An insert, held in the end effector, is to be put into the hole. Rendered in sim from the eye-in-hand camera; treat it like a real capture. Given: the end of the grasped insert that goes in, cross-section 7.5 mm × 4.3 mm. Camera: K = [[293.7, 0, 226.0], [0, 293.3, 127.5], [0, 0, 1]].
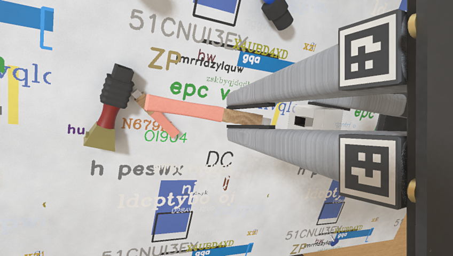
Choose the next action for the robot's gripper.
Tilt the insert's tail end 9° toward the bottom of the picture and 7° toward the viewer, pivoting on its leading end. Shift the insert 1.5 mm away from the viewer. Then push it straight in.
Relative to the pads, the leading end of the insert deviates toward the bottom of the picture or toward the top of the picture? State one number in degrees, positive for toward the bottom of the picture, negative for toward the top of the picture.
9
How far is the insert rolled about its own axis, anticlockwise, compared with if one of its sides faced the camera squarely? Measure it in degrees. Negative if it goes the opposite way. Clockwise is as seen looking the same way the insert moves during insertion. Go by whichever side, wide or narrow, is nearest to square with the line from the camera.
-2
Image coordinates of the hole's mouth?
[299, 121]
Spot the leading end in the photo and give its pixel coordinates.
[267, 122]
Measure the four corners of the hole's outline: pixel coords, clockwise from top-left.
[295, 116], [305, 118], [304, 126], [294, 124]
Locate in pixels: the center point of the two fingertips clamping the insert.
[229, 117]
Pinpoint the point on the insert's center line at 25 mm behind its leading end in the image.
[224, 114]
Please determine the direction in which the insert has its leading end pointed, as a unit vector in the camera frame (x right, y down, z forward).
[0.91, 0.13, 0.39]
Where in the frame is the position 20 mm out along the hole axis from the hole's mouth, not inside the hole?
[272, 121]
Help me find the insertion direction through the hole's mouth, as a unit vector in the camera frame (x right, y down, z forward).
[0.87, -0.02, 0.50]
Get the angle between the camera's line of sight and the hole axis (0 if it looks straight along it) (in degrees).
46
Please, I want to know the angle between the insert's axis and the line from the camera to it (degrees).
60
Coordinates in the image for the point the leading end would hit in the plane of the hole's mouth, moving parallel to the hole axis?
[301, 121]
